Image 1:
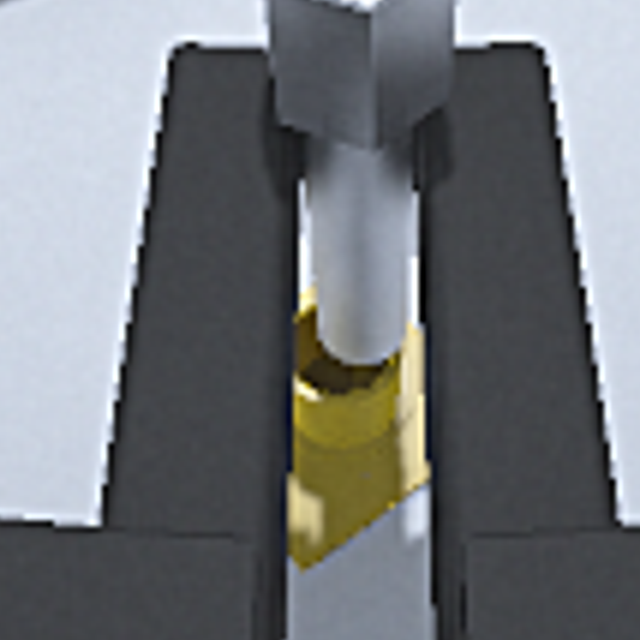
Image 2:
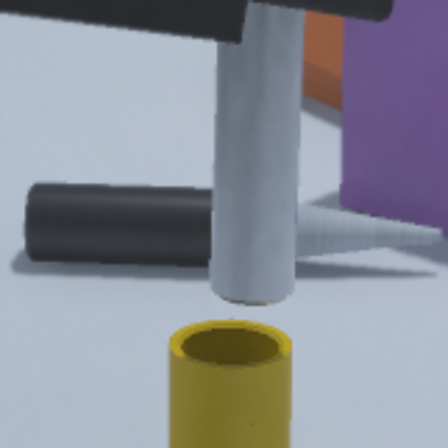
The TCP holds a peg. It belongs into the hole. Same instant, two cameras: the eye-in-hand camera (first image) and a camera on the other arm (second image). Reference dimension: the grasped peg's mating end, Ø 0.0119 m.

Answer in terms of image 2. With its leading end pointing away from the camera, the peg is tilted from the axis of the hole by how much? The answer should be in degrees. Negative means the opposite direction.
-3

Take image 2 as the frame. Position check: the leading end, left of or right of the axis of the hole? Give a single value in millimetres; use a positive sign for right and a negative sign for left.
+3.0

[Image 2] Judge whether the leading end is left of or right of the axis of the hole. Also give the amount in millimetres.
3.0 mm right

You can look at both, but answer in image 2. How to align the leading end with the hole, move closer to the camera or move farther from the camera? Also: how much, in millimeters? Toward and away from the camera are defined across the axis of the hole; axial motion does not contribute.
1.6 mm farther

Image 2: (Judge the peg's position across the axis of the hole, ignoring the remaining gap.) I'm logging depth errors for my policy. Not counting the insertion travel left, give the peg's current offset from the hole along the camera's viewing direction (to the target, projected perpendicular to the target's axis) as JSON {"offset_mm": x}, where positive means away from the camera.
{"offset_mm": -1.6}

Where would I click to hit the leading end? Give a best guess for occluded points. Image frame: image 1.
(362,327)

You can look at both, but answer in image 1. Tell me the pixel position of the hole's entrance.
(338,346)

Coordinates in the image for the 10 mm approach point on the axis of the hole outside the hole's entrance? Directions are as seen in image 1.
(337,324)

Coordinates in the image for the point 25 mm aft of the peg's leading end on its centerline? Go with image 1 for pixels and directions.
(360,252)

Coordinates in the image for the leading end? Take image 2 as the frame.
(252,294)

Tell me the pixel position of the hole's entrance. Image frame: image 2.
(230,343)

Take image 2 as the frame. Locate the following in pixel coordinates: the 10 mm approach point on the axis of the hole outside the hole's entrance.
(231,277)

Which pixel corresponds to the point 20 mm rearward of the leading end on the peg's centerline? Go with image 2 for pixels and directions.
(256,157)

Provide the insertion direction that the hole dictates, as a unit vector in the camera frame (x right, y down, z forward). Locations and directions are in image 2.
[0.00, 0.97, 0.24]

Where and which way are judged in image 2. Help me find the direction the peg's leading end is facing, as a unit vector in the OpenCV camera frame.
[-0.02, 0.98, 0.20]

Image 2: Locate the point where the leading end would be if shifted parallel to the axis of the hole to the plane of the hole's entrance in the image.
(251,348)

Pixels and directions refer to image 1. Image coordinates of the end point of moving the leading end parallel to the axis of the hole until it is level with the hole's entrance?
(363,345)

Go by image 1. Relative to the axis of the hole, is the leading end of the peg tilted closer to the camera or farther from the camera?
Closer

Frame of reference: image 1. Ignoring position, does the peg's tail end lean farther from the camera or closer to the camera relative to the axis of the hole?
Farther
